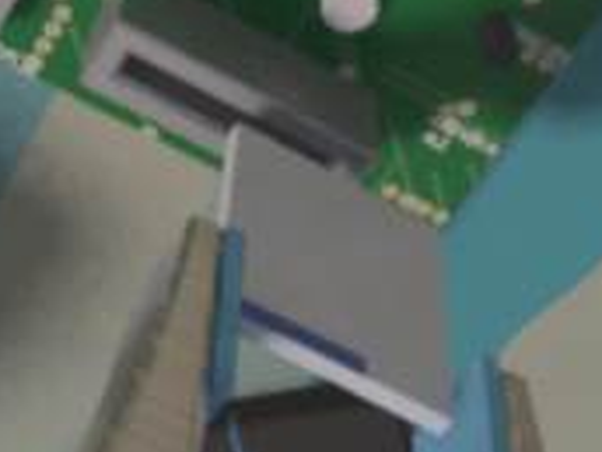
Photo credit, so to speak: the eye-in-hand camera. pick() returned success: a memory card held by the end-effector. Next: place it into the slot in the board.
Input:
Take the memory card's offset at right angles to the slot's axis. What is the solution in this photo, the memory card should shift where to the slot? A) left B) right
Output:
A

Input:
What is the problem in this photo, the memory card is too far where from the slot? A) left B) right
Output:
B

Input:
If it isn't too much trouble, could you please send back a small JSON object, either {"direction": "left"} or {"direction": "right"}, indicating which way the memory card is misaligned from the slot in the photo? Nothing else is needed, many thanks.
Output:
{"direction": "right"}

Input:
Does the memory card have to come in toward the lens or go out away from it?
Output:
in

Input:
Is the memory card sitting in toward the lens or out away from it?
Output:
out

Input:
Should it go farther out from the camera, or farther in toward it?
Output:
Farther in toward the camera, 5.4 mm.
